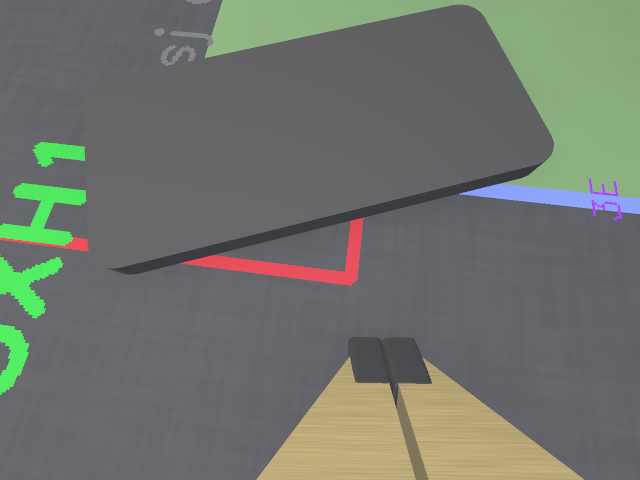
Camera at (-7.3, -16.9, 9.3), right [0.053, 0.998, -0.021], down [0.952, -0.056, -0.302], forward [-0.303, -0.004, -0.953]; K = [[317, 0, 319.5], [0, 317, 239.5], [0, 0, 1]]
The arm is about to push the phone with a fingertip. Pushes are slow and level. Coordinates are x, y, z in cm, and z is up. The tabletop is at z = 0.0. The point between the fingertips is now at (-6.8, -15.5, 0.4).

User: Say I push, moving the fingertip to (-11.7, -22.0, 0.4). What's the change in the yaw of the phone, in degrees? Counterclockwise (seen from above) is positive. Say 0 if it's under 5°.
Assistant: -18
